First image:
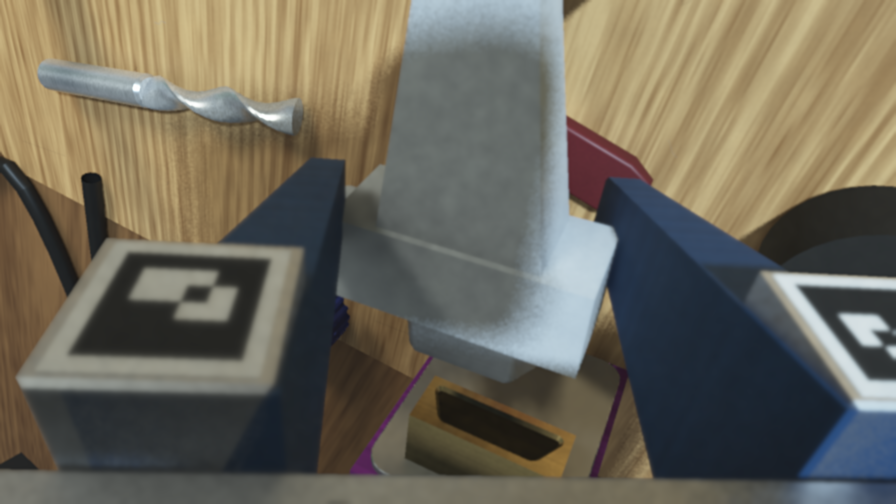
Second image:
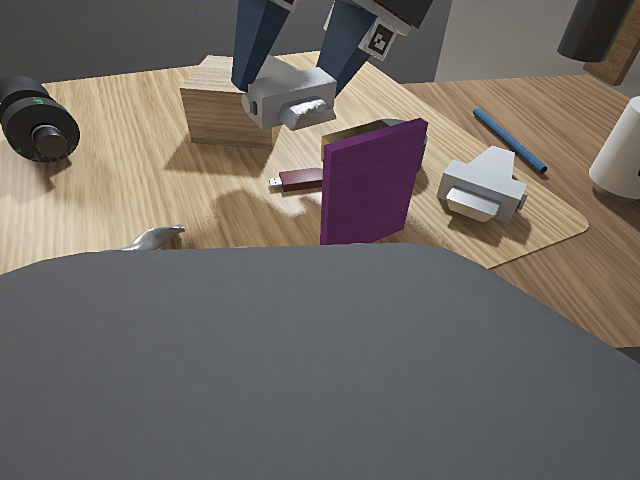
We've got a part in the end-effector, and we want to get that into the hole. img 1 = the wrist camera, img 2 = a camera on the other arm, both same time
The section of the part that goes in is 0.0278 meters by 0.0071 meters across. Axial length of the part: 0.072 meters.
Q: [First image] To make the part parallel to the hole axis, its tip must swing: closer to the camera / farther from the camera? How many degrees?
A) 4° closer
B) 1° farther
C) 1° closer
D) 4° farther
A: A
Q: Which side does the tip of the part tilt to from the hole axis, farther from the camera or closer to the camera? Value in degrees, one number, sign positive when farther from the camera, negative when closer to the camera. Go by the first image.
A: 4
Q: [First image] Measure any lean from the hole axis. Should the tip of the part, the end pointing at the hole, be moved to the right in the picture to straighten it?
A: No
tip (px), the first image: x=465, y=354
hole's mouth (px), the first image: x=492, y=425
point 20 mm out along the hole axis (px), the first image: x=507, y=360
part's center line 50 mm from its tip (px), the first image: x=480, y=121
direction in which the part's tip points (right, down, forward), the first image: [-0.02, 0.76, 0.64]
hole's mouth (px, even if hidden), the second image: x=351, y=139
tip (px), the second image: x=315, y=119
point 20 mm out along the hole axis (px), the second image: x=328, y=121
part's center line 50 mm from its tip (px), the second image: x=266, y=75
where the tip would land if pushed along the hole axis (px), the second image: x=338, y=137
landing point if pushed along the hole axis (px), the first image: x=454, y=421
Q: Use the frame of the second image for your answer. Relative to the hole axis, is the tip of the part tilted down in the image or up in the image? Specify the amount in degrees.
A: down, 2°
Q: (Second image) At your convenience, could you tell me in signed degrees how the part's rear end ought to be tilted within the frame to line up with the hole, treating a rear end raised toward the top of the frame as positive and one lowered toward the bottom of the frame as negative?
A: -2°
